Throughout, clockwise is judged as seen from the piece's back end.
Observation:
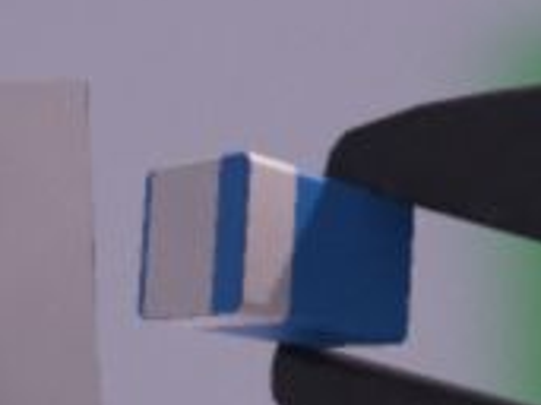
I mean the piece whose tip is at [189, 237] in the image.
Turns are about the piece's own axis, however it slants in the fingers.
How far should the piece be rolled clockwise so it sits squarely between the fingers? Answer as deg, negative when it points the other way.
-17

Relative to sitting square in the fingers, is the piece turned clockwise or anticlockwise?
Clockwise
